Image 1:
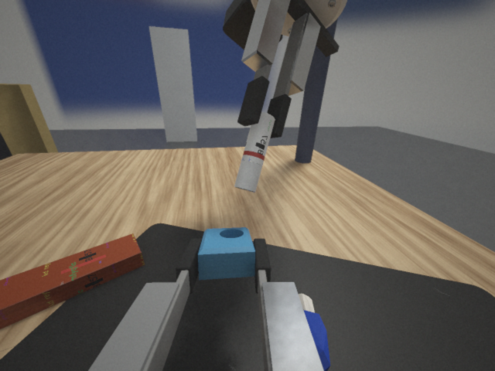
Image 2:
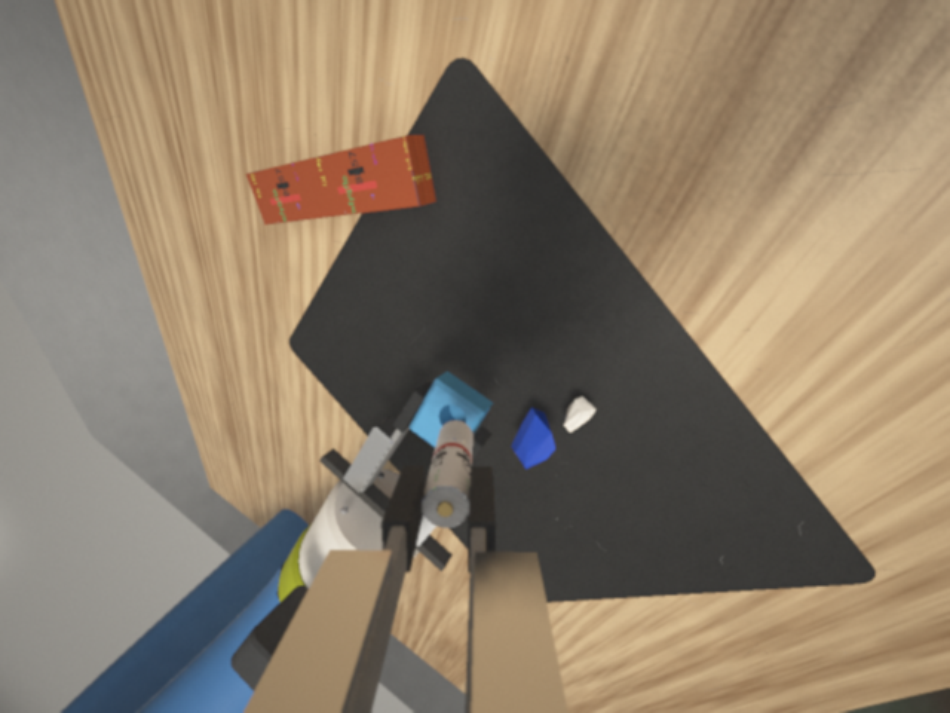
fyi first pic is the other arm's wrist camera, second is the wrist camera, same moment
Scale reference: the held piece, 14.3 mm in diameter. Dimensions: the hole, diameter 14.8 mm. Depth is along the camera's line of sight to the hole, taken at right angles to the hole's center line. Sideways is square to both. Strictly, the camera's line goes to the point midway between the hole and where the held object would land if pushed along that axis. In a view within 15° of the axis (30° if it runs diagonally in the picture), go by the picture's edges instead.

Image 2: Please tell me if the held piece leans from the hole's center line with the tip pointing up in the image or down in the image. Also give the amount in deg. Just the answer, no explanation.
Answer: up, 14°
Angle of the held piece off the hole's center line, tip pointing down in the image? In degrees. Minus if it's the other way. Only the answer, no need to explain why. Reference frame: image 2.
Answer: -14
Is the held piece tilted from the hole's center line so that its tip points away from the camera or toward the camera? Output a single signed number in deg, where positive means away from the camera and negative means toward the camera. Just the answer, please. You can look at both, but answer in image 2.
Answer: 13
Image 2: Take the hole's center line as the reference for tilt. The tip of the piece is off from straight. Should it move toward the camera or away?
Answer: toward
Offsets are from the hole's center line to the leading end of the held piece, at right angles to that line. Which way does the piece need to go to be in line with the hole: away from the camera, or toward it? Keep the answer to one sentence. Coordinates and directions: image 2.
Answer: It needs to go away from the camera.
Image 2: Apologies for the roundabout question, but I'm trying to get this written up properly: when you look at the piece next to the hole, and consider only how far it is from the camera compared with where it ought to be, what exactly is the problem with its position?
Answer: It's too close to the camera
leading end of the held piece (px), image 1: x=244, y=189
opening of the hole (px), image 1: x=231, y=233
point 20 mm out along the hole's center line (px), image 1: x=231, y=201
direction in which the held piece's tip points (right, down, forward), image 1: [-0.26, 0.96, -0.05]
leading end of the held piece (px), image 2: x=455, y=436
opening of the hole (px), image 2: x=452, y=418
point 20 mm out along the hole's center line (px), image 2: x=434, y=434
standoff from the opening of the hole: 25.4 mm
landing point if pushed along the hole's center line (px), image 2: x=476, y=414
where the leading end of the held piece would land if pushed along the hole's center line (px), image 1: x=244, y=227
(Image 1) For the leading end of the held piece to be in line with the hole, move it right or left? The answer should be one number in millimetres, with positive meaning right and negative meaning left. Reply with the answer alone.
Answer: -8.4
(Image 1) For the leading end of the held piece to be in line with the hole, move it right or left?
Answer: left
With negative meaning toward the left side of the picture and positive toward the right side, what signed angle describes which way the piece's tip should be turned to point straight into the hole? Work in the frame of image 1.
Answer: +16°
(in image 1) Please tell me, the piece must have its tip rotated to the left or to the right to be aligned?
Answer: To the right.
